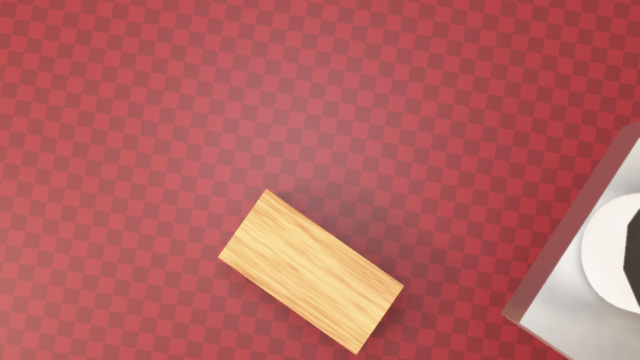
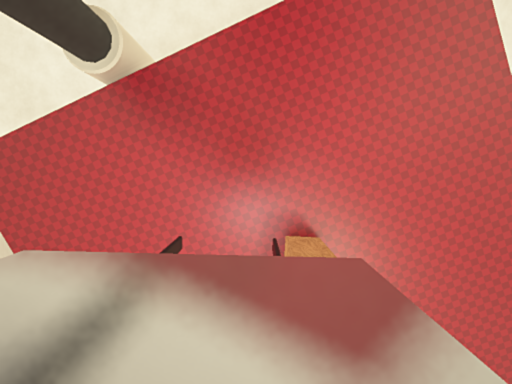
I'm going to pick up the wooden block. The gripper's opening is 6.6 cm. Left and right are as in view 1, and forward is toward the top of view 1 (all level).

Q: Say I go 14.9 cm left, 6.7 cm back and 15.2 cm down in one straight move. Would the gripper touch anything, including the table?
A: Yes.
